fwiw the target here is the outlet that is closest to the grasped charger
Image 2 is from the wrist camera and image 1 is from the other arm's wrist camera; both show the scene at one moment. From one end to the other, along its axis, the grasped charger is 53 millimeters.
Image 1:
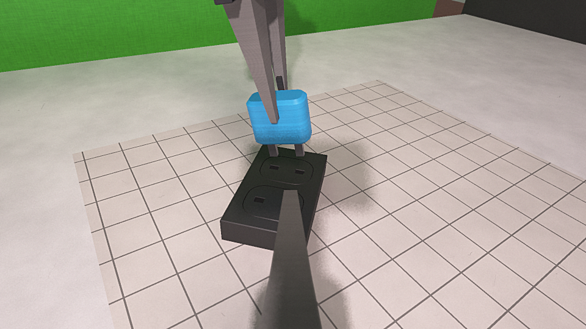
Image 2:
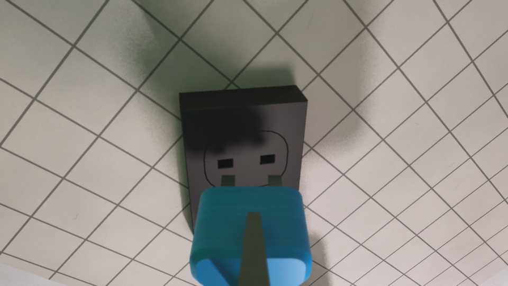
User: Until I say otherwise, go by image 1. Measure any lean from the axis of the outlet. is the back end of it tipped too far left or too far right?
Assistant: left
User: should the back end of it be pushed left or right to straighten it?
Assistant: right
